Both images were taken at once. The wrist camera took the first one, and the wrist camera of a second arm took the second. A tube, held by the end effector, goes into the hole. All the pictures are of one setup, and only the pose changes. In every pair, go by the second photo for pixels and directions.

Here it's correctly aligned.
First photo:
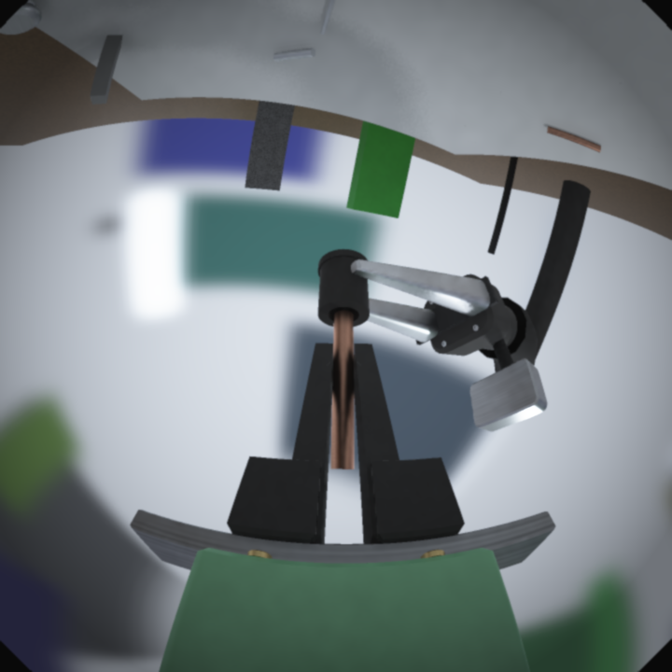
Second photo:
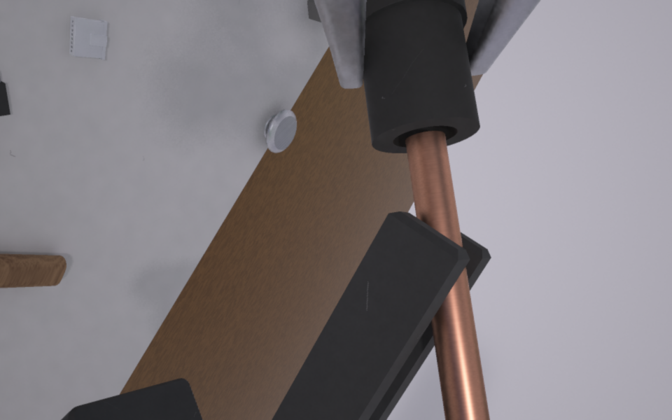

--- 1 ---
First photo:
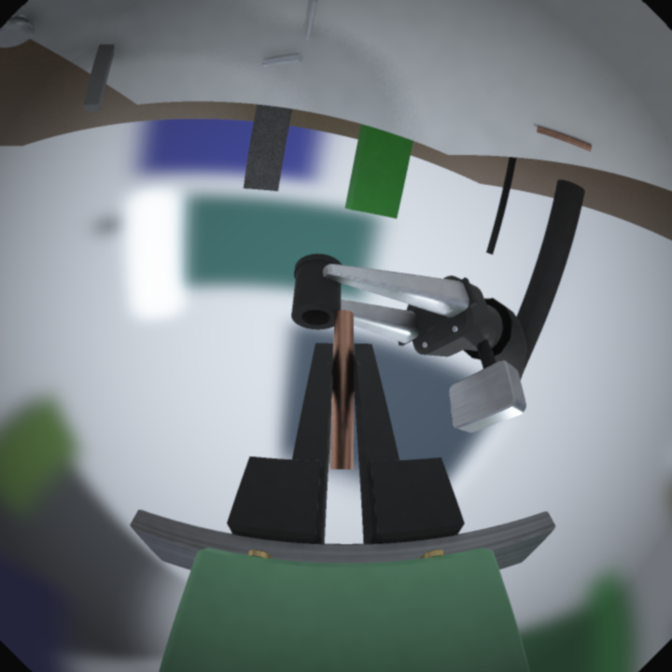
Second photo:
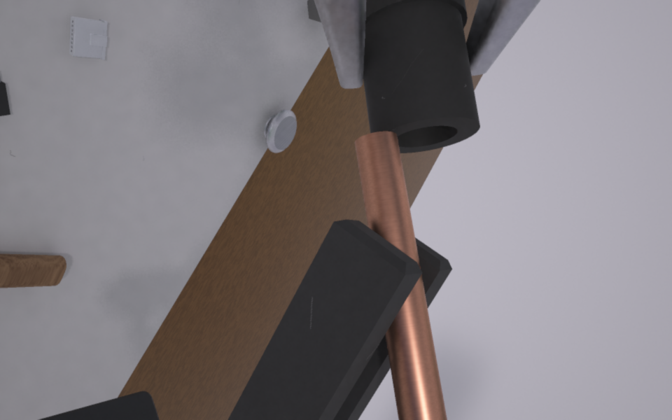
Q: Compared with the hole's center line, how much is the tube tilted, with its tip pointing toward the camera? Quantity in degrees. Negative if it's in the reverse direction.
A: 0

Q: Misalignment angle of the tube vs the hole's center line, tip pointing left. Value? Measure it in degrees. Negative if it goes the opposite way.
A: +2

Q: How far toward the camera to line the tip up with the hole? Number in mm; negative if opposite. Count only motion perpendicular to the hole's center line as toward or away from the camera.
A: -12
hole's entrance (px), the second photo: (424, 137)

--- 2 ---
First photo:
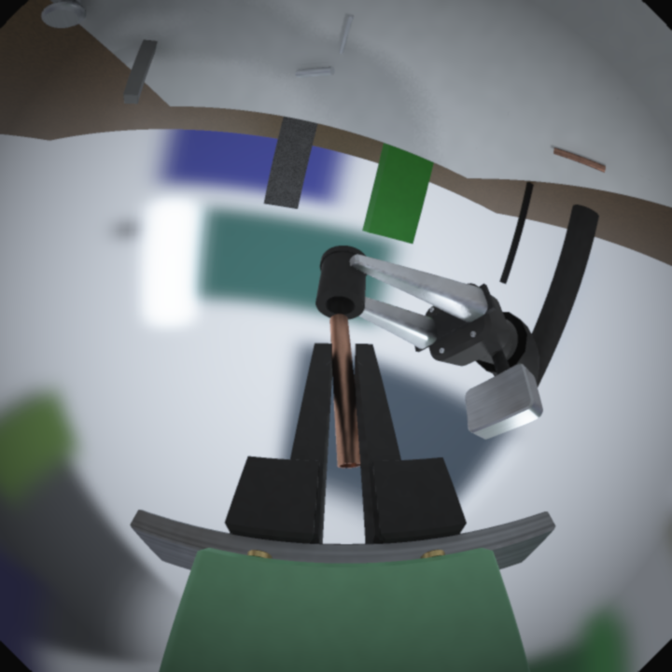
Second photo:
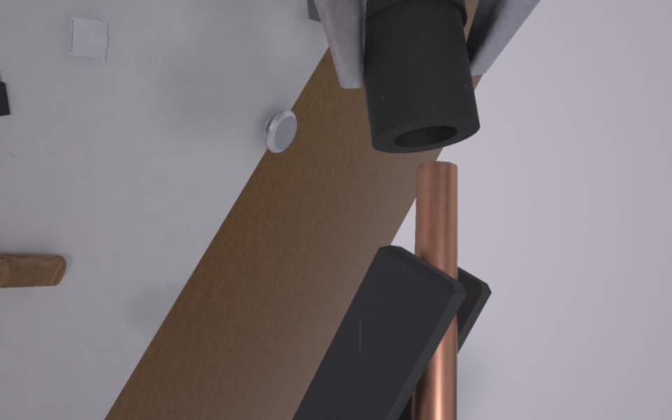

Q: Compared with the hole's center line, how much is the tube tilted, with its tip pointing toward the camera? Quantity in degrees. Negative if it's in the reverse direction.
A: -6

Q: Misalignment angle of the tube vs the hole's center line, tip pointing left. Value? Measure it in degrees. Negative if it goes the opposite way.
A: -9

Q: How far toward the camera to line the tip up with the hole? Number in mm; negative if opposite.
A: -1
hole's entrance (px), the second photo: (424, 137)

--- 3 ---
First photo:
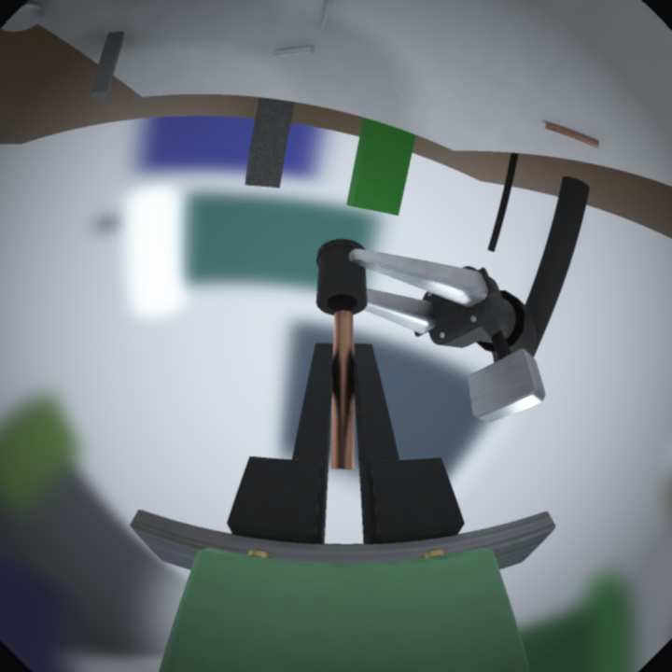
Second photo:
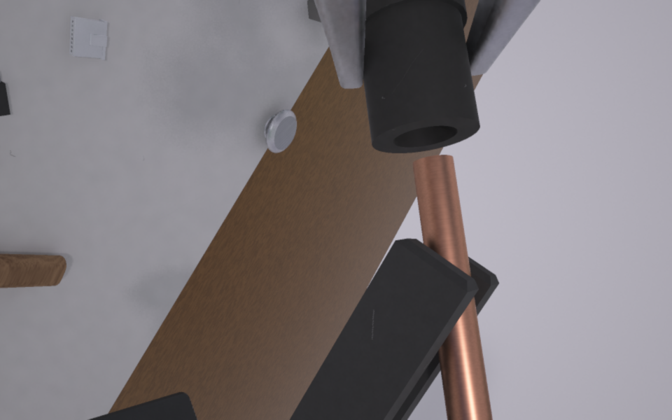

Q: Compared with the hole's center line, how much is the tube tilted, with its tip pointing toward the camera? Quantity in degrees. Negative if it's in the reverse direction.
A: 0

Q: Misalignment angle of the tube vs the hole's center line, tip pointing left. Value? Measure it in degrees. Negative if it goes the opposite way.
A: 0

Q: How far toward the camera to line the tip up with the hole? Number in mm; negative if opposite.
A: -2
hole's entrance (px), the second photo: (424, 137)
